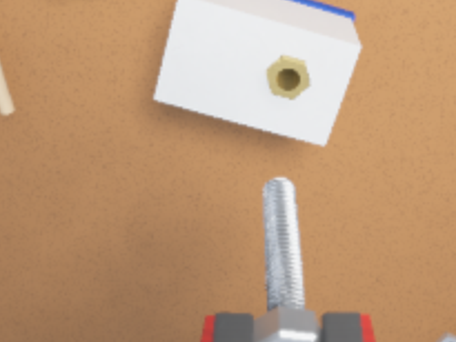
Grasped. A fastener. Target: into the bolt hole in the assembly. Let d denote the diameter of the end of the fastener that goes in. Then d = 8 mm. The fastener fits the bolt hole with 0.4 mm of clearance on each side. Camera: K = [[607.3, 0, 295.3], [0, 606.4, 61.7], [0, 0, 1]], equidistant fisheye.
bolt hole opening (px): (288, 79)
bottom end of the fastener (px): (279, 188)
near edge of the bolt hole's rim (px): (288, 68)
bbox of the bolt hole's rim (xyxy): [276, 68, 300, 90]
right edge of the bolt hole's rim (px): (300, 79)
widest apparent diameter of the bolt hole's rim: 24 px
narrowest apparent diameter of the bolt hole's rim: 22 px
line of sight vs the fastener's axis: 42°
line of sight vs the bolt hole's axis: 22°
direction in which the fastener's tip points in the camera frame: [-0.06, -0.51, 0.86]
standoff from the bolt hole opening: 75.8 mm
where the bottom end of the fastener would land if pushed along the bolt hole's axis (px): (280, 76)

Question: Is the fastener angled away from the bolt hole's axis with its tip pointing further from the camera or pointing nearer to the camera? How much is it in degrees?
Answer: nearer, 10°

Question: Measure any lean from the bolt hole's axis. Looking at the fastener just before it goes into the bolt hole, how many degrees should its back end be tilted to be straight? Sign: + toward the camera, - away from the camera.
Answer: +10°

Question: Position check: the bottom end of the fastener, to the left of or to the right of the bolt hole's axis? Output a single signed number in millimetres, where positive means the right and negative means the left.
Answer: -2.7
